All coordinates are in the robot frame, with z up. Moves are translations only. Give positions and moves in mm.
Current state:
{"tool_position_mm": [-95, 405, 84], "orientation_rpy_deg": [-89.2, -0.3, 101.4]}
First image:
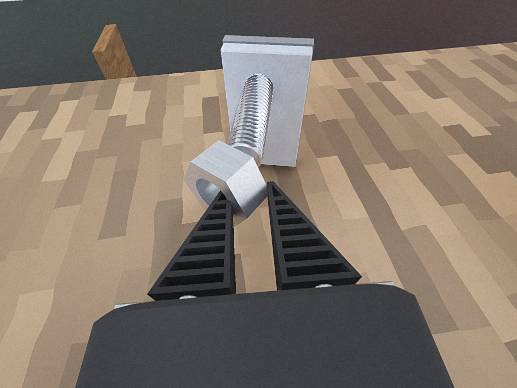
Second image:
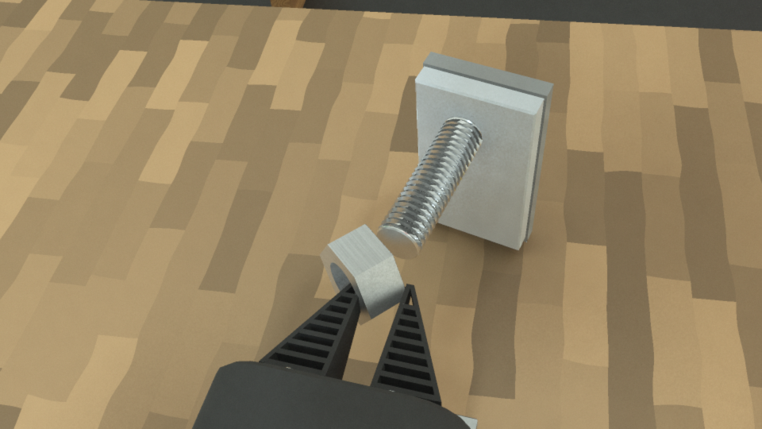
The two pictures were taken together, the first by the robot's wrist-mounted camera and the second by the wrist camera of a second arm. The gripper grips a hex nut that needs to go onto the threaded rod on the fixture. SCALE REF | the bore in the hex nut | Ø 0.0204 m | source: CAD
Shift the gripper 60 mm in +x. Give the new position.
[-35, 405, 84]
